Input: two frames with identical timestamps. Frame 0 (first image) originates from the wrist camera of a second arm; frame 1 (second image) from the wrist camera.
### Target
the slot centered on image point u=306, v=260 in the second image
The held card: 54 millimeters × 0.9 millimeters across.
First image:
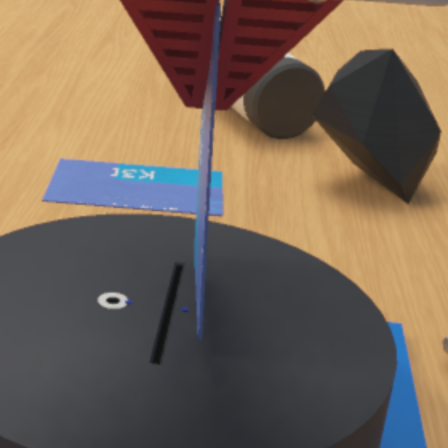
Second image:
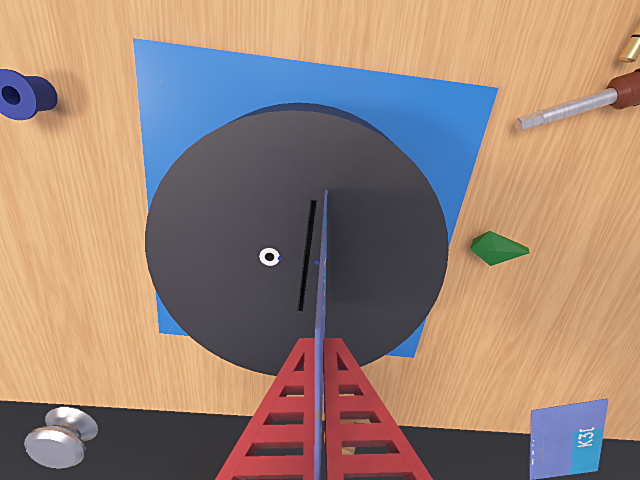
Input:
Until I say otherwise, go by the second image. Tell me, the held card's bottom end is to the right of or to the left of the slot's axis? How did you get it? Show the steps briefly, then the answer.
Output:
Tip at x=325, y=252, slot at x=306, y=260
Gap along the axis ≈ 2.5 mm
Pushed straight in, it lands at x=325, y=249
Its miss has a component of 18.1 px to the right
Scale that way ≈ 2.32 px/mm
Offset = 18.1 / 2.32 = 7.8 mm
Answer: right

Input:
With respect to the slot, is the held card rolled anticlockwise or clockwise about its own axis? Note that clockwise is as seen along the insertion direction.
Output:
anticlockwise

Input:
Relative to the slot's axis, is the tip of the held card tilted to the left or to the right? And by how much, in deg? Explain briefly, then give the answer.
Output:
Tip at x=325, y=252
50 mm back along its center line: x=322, y=327
If it were straight, that would be at x=327, y=333
The difference has a component of 5.8 px to the left
At about 3.49 px/mm, that's 5.8 / 3.49 = 1.7 mm
Its tail end leans asin(1.7 / 50) = 2° that way, so its tip points to the right
Answer: right, 2°

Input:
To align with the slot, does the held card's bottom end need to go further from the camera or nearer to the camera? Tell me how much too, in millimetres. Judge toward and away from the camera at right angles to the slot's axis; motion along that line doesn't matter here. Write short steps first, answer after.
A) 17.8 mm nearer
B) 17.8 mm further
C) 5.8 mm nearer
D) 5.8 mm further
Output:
The second image: tip at x=325, y=252, slot at x=306, y=260
The first image: tip at x=197, y=292, slot at x=169, y=308
Let g be the gap along the axis, d the offset away from the second image's camera, and s the offset to the right in the second image
s ≈ 7.8 mm
In the second image it looks -4.2 mm out along the axis: 0.49 g + 0.87 d - 0.05 s = -4.2
In the first image it looks 5.2 mm out along the axis: 0.86 g - 0.52 d + 0.01 s = 5.2
Solving: g = 2.5 mm, d = -5.8 mm
Answer: D

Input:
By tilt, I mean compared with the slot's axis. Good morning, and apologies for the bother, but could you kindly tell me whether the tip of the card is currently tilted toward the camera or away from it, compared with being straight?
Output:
Away

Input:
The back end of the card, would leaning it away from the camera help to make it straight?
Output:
Yes
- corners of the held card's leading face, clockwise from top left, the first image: x=194, y=254, x=196, y=254, x=201, y=337, x=198, y=337
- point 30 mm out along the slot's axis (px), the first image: x=176, y=212
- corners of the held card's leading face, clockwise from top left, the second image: x=324, y=193, x=327, y=193, x=325, y=304, x=323, y=304
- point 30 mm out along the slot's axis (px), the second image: x=303, y=302
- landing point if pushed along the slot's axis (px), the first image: x=196, y=299
